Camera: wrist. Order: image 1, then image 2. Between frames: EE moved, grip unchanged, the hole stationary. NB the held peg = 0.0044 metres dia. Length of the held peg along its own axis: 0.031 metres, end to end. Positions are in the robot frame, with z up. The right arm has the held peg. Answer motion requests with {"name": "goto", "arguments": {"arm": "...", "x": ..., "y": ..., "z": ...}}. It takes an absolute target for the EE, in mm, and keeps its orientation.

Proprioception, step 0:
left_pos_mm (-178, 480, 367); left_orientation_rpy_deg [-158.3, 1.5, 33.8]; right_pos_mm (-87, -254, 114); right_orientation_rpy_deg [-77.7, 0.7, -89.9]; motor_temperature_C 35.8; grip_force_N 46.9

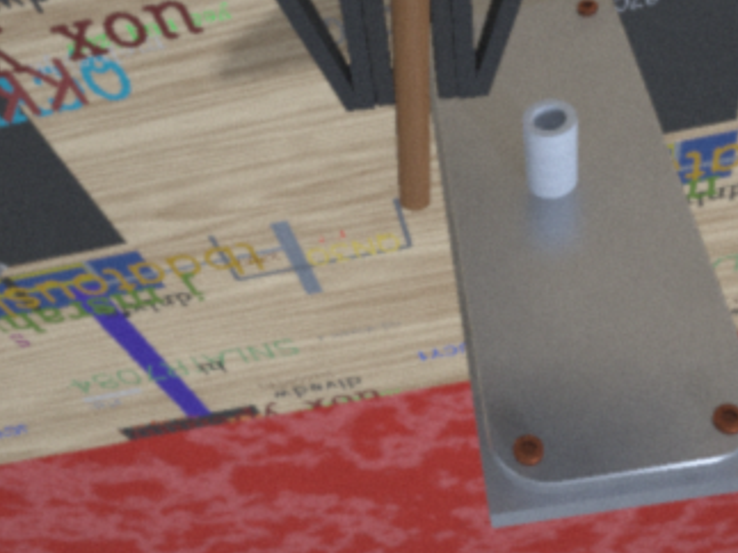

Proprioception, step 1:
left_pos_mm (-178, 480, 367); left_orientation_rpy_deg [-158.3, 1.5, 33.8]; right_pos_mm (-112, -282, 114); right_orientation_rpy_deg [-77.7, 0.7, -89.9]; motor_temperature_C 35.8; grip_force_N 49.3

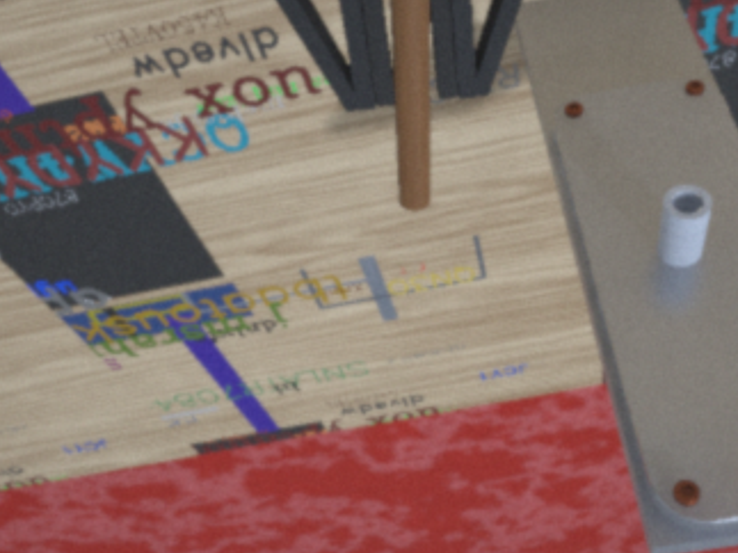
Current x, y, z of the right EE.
(-112, -282, 114)
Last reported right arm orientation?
[-77.7, 0.7, -89.9]
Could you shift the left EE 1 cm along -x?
{"name": "goto", "arguments": {"arm": "left", "x": -188, "y": 480, "z": 367}}
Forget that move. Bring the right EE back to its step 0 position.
{"name": "goto", "arguments": {"arm": "right", "x": -87, "y": -254, "z": 114}}
